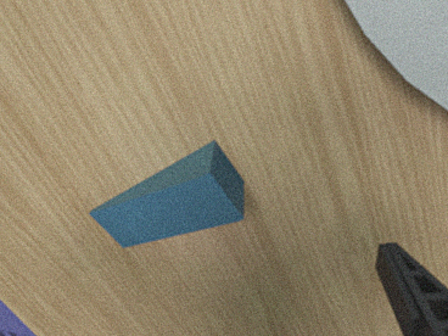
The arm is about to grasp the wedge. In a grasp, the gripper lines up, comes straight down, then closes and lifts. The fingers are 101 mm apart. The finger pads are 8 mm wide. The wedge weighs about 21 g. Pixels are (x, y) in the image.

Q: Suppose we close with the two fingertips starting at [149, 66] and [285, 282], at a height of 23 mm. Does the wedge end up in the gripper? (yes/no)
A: yes
